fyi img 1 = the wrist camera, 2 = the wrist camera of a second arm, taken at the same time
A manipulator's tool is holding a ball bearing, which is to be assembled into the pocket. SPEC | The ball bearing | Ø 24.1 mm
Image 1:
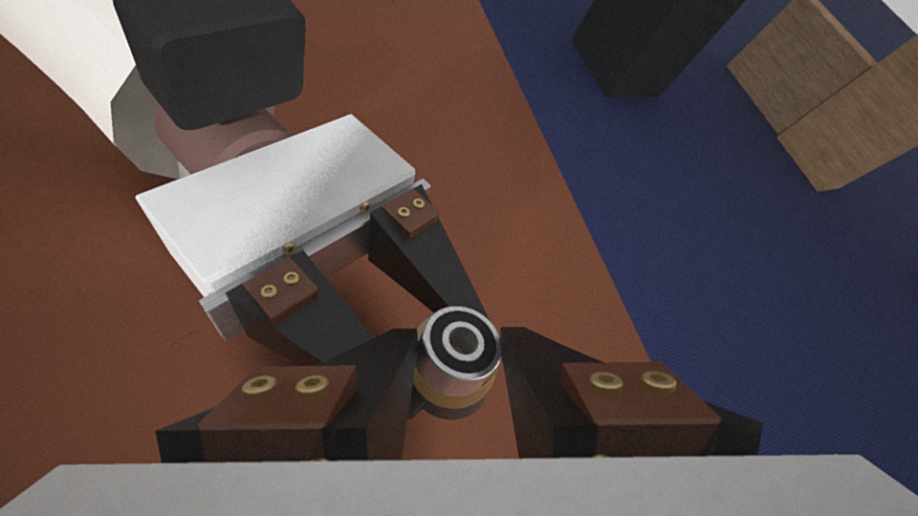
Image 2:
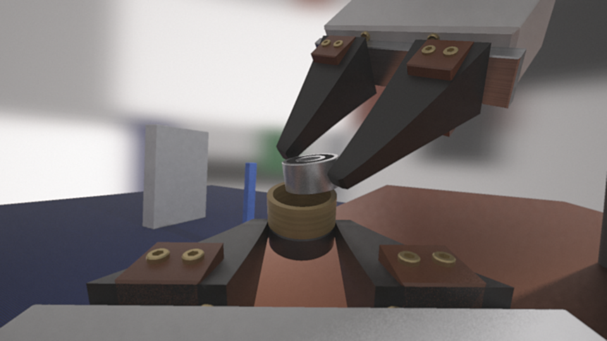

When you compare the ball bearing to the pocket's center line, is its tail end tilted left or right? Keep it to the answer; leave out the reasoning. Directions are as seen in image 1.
Right
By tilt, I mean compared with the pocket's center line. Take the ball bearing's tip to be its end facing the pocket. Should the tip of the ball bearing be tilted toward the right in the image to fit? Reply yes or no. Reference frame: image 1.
yes
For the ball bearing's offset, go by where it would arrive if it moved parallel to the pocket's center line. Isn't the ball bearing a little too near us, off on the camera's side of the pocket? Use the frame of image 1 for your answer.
Yes
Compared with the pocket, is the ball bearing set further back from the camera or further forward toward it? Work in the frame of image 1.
Further forward
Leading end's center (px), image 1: (452, 358)
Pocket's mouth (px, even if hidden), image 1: (456, 348)
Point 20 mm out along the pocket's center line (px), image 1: (462, 314)
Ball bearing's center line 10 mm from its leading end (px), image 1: (461, 343)
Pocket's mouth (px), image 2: (302, 193)
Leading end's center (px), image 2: (313, 185)
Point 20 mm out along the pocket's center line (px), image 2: (302, 147)
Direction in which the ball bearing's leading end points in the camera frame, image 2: [0.12, 0.97, 0.20]
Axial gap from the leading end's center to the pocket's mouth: 3 mm
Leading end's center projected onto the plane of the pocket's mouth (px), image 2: (313, 190)
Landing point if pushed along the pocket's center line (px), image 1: (451, 362)
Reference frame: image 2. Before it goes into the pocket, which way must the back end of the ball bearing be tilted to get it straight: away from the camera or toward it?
The back end must be tilted 8° toward the camera.
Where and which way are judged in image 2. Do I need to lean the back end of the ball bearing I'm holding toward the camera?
Yes.
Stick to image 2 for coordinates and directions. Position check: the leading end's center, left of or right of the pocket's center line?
Right
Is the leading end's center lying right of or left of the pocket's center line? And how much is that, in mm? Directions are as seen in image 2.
Right, 5 mm
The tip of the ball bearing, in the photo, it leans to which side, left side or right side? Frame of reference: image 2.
right
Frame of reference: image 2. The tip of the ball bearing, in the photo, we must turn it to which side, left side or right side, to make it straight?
left
